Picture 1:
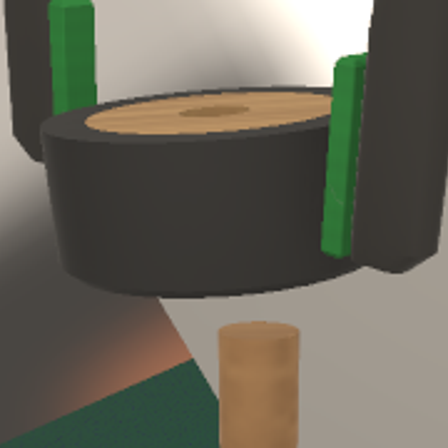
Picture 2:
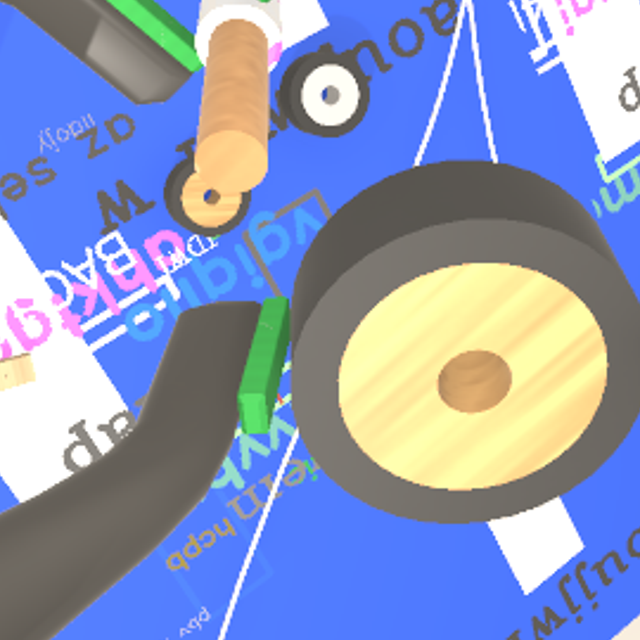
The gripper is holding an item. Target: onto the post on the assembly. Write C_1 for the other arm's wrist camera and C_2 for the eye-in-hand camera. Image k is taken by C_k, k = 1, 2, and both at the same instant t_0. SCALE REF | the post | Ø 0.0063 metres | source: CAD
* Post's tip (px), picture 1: (258, 330)
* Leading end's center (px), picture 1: (225, 253)
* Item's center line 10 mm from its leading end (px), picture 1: (217, 143)
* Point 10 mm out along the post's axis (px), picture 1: (258, 195)
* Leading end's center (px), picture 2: (456, 306)
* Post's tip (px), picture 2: (231, 162)
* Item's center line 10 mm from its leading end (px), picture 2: (470, 364)
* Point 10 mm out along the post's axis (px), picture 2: (227, 223)
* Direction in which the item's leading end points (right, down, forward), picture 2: [-0.15, -0.44, 0.89]
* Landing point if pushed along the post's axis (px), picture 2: (454, 296)
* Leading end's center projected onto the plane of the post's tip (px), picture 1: (225, 270)
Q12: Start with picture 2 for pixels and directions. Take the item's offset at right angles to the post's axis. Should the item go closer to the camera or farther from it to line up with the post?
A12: Closer
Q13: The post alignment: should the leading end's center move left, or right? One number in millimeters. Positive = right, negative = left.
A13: -19
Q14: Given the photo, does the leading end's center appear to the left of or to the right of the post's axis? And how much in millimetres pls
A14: 19 mm right
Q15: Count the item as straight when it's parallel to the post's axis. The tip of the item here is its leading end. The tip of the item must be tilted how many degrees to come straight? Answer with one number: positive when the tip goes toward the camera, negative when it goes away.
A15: +6°
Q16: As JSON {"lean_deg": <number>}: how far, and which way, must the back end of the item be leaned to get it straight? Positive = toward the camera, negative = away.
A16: {"lean_deg": -6}
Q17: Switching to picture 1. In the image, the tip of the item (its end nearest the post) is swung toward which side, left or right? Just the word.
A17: right
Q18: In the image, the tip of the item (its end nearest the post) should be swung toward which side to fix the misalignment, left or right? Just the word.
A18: left
